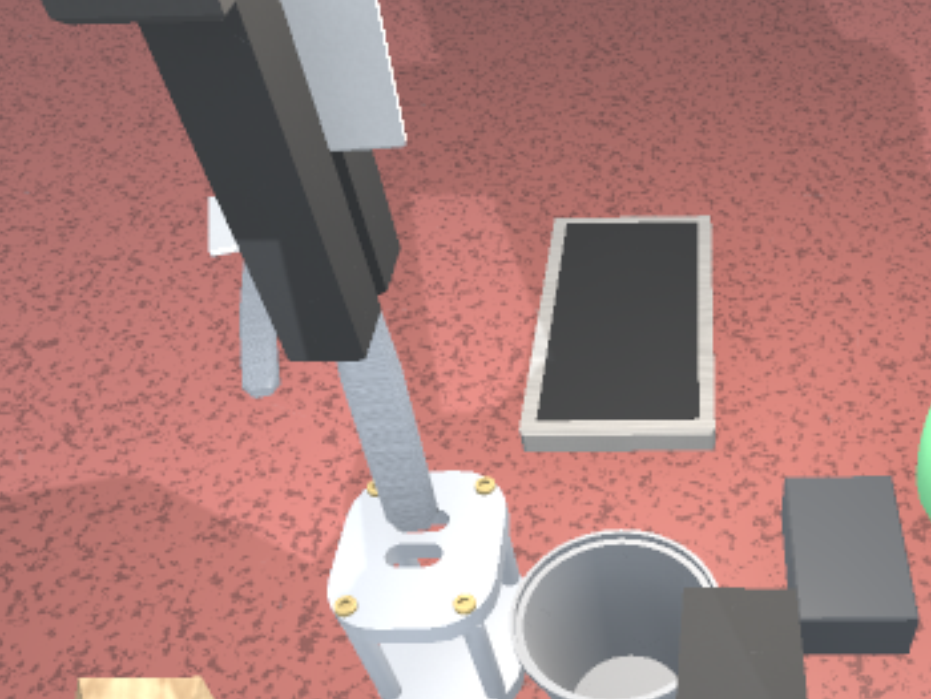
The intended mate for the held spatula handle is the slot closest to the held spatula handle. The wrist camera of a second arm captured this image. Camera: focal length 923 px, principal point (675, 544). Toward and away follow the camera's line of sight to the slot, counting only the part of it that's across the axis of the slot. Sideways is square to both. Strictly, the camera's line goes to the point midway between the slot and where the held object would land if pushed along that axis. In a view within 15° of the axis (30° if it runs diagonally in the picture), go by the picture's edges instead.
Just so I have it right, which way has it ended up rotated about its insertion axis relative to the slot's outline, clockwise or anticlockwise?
Anticlockwise

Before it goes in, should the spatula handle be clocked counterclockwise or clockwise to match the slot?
clockwise

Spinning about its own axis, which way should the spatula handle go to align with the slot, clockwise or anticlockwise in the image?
It should go clockwise.

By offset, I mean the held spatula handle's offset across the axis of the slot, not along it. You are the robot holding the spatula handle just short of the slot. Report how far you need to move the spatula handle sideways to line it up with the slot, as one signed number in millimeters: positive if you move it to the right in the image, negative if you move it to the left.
+1.5 mm

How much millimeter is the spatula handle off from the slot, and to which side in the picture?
1.5 mm to the left

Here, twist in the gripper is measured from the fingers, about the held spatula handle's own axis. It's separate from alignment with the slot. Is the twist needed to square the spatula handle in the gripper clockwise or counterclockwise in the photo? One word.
clockwise

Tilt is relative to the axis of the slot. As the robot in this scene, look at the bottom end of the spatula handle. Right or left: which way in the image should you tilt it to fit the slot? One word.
right
